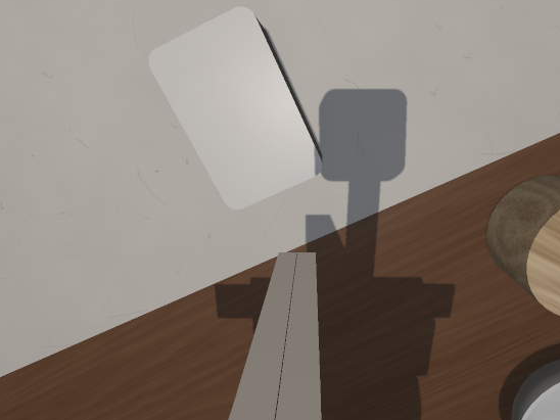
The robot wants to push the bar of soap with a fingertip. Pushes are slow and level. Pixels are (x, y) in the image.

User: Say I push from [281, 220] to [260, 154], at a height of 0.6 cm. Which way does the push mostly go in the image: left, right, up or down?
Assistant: up

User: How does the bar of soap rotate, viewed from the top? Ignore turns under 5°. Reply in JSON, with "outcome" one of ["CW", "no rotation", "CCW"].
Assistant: {"outcome": "no rotation"}
